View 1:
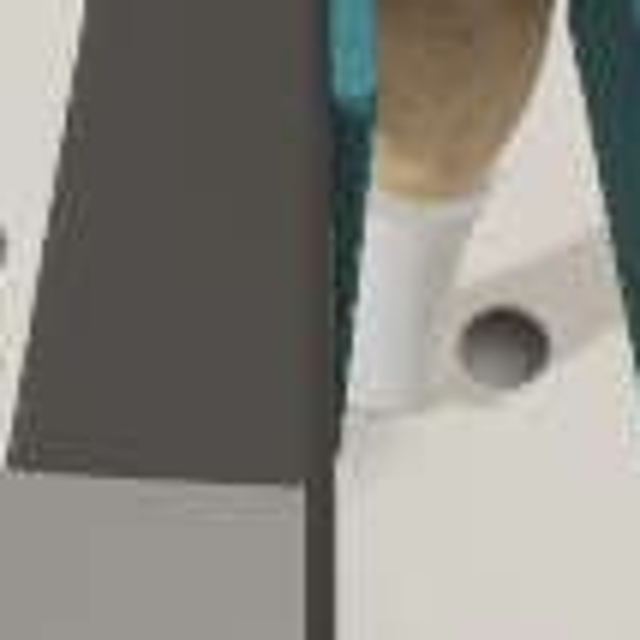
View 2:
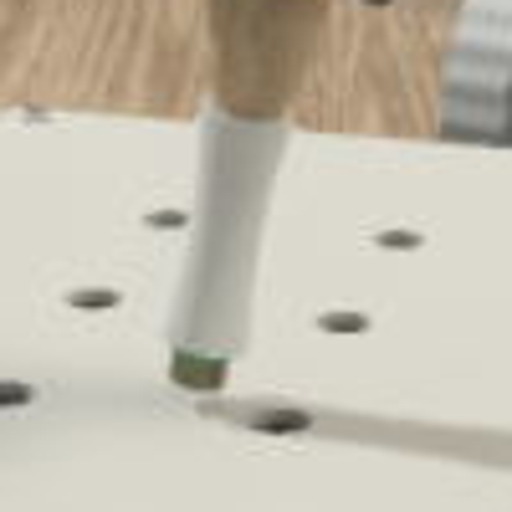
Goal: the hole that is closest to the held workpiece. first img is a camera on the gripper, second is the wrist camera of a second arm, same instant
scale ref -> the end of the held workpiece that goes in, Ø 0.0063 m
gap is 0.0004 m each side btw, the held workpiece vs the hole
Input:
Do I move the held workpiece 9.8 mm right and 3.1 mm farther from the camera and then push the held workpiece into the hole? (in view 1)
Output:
No. Tilt the held workpiece's rear end 8 deg left and 9 deg closer to the camera, pivoting on its tip. Then make that move, and slide it straight in.
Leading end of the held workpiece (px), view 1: (377, 380)
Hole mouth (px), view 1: (503, 346)
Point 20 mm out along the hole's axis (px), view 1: (507, 249)
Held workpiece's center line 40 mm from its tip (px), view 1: (435, 69)
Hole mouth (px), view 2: (278, 421)
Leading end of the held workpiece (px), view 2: (196, 380)
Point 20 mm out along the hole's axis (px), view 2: (276, 245)
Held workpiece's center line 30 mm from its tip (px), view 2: (246, 118)
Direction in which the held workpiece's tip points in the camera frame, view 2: [-0.24, 0.86, 0.44]
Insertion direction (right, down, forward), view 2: [-0.04, 0.88, 0.48]
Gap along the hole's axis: 2.8 mm
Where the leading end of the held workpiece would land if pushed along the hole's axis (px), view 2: (197, 404)
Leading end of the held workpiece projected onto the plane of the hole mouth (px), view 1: (378, 391)
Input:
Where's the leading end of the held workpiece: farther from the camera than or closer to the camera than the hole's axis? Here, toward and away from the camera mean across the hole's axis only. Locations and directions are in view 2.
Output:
Farther
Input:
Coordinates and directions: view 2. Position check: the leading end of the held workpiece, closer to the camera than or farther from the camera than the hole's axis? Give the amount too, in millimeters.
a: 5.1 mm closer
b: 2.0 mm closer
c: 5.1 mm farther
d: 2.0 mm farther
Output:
c
